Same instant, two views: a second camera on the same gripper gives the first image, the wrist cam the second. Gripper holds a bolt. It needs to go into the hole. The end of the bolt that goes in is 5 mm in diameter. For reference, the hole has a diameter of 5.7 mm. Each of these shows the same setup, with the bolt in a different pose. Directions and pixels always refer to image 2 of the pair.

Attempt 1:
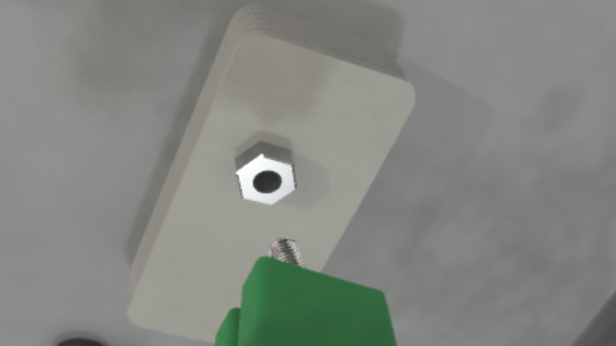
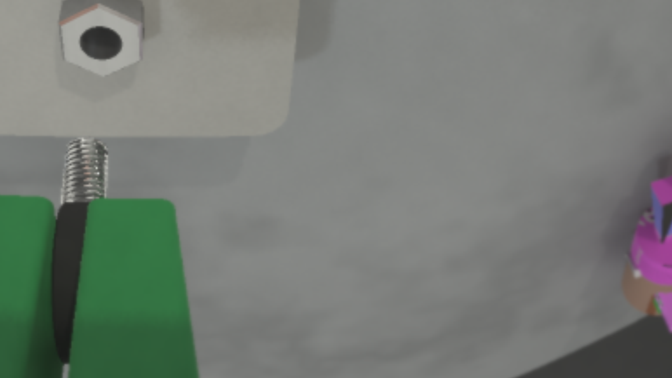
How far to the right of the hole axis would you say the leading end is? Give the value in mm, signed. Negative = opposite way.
-0.2
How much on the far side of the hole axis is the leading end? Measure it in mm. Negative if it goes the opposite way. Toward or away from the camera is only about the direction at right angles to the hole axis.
1.1
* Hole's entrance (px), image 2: [100, 43]
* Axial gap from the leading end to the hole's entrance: 18.3 mm

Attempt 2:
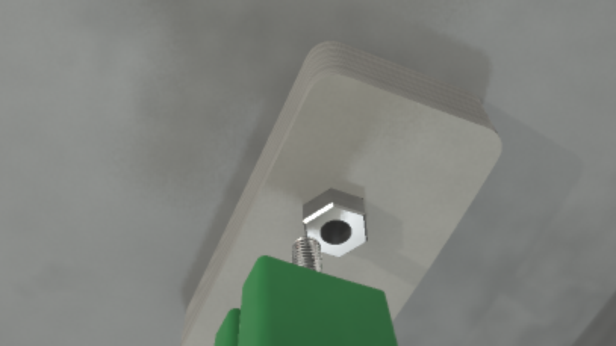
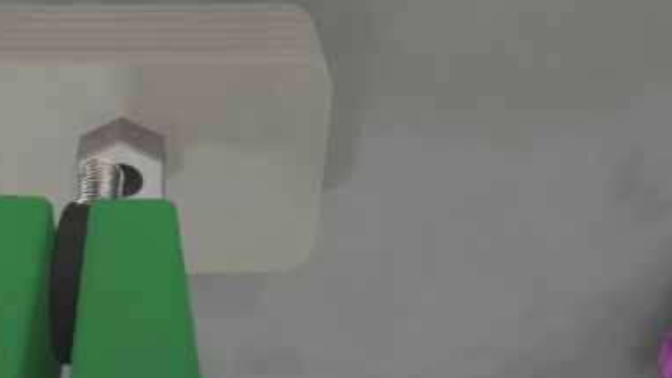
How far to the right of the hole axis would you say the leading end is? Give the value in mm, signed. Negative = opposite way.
-2.3
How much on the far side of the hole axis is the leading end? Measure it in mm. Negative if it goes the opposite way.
-4.8
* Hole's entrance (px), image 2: [120, 180]
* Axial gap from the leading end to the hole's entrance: 4.4 mm

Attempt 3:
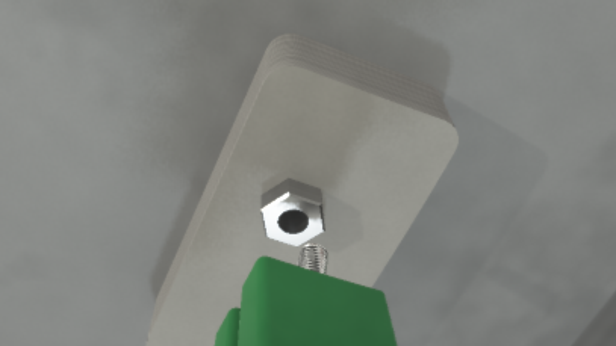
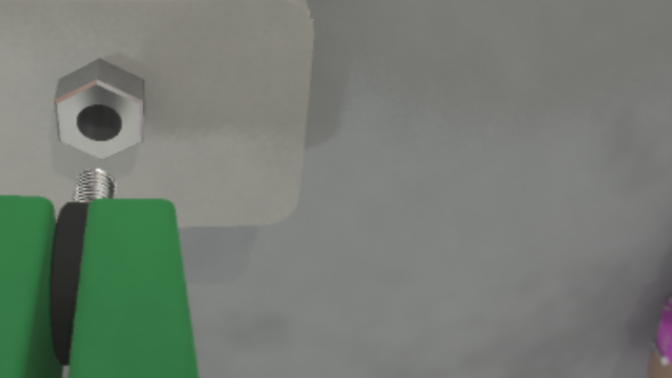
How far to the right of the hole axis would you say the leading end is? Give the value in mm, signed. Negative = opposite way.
0.6
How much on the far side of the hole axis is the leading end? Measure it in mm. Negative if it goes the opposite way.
3.8
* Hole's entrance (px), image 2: [99, 123]
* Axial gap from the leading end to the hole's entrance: 7.3 mm
